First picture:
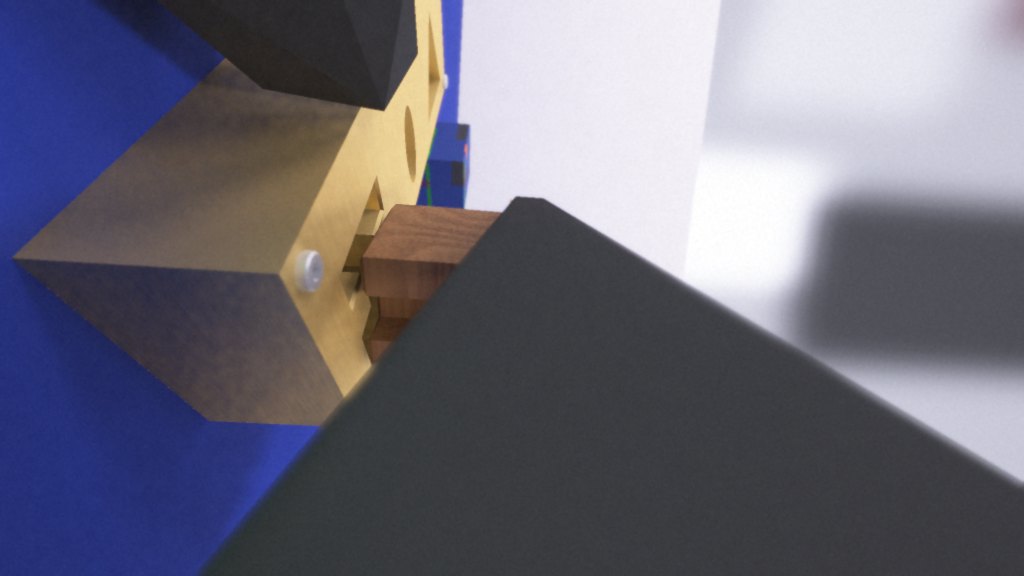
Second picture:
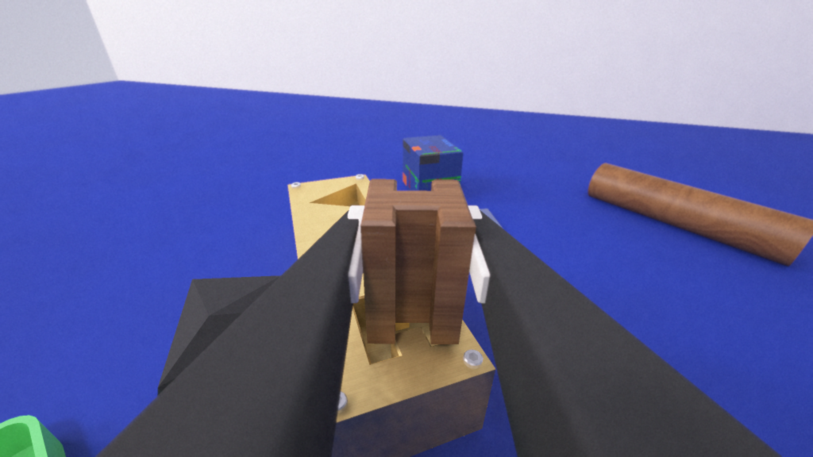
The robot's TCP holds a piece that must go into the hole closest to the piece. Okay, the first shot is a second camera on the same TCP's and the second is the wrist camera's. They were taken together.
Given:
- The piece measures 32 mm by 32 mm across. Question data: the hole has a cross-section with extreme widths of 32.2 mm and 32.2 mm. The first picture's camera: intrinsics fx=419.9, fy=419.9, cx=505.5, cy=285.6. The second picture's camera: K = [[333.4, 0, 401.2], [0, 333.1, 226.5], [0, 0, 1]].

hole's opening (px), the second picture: (400, 317)
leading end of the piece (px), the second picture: (411, 312)
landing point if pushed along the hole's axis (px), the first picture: (376, 282)
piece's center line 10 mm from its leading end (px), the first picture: (420, 285)
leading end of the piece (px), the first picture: (381, 283)

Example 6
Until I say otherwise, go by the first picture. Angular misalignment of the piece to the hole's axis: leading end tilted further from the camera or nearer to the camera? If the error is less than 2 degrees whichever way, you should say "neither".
neither
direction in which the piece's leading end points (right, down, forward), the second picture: [-0.01, 0.86, 0.51]
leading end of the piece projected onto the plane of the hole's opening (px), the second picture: (411, 315)

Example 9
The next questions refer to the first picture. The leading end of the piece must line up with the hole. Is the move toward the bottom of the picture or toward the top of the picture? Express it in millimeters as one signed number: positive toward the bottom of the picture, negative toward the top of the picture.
-3.2

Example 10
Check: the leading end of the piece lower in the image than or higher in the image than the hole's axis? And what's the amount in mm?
lower, 3.2 mm
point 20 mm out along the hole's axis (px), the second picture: (400, 277)
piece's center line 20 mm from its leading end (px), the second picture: (413, 272)

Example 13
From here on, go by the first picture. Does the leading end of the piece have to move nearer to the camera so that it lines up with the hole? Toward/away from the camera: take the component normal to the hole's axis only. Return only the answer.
yes
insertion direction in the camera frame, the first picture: [-1.00, -0.06, -0.04]
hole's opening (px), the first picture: (373, 270)

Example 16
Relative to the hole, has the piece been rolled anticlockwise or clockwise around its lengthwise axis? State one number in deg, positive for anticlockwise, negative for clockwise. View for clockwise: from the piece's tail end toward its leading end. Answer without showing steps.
-19

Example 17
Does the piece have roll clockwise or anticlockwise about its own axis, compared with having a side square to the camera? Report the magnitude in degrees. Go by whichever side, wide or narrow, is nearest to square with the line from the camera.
anticlockwise, 32 degrees
